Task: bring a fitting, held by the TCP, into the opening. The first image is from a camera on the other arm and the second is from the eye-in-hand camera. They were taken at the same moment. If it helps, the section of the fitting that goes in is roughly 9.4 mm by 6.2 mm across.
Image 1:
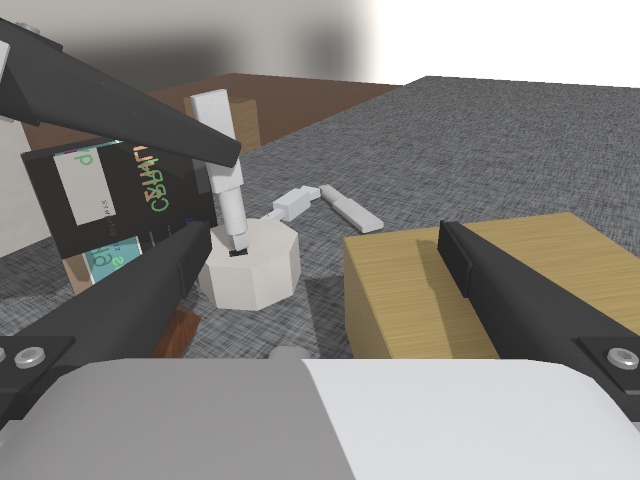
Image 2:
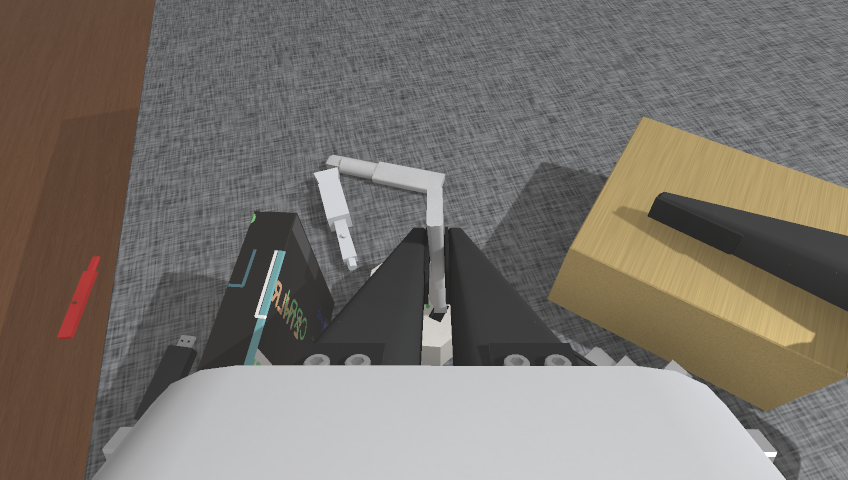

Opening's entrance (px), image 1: (238, 252)
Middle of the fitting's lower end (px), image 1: (240, 247)
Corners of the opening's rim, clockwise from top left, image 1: (228, 251), (246, 248), (248, 254), (229, 257)
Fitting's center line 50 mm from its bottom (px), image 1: (222, 159)
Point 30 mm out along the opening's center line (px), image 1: (230, 202)
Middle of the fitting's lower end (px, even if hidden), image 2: (440, 306)
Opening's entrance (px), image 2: (438, 311)
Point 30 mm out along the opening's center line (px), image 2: (439, 281)
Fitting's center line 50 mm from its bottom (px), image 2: (437, 253)
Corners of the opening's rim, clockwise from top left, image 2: (437, 300), (449, 306), (440, 322), (428, 316)
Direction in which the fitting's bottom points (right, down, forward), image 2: [0.04, 0.53, 0.85]
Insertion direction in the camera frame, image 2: [0.01, 0.56, 0.83]
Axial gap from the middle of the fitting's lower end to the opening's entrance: 3 mm
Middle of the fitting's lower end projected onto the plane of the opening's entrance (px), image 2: (440, 308)
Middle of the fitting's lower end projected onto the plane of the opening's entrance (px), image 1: (241, 252)
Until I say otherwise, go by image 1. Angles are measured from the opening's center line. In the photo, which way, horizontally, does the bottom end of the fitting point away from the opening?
Right
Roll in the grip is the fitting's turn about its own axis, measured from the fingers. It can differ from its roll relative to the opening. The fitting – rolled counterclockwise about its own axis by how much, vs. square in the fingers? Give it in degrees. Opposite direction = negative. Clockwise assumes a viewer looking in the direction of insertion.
0
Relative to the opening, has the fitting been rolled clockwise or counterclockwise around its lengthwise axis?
Counterclockwise
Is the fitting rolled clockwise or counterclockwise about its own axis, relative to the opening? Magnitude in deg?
Counterclockwise, 27°
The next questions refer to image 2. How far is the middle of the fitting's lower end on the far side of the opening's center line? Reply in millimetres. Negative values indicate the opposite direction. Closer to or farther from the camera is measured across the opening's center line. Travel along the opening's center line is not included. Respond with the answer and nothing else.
2
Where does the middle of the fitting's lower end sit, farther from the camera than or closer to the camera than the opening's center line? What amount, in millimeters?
Farther, 2 mm
